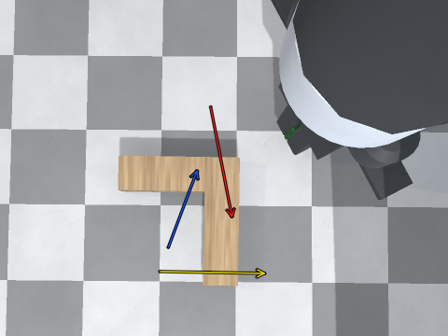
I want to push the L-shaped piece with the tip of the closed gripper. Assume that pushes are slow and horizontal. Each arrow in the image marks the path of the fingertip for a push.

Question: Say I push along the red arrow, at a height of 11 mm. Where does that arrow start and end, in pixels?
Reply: From [210, 106] to [231, 216]

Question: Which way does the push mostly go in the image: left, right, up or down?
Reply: down

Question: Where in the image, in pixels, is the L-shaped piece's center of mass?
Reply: [197, 202]

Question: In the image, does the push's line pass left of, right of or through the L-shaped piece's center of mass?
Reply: Right of it

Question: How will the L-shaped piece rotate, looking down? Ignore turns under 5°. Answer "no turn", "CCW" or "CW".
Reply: CW
